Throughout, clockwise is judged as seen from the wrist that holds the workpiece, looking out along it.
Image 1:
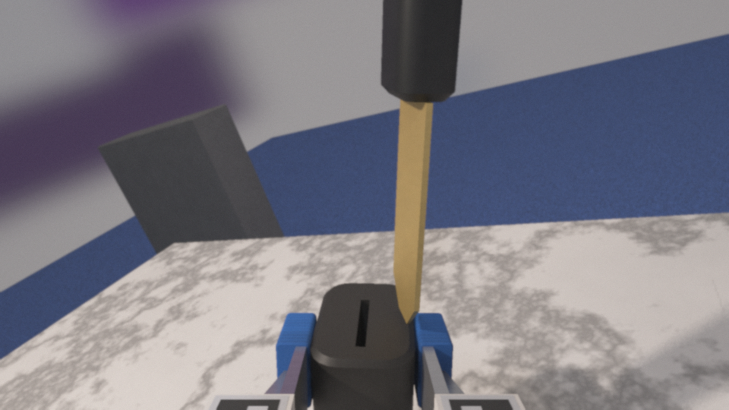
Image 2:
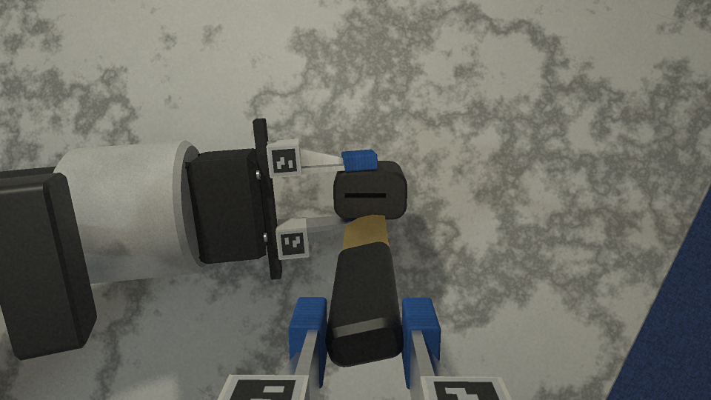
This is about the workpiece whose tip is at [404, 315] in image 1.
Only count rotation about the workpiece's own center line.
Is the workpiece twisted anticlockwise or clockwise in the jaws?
anticlockwise
